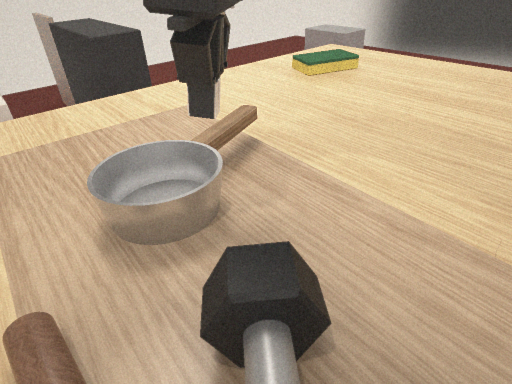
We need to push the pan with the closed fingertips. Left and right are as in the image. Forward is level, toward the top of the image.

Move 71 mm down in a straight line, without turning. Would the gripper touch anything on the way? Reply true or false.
true
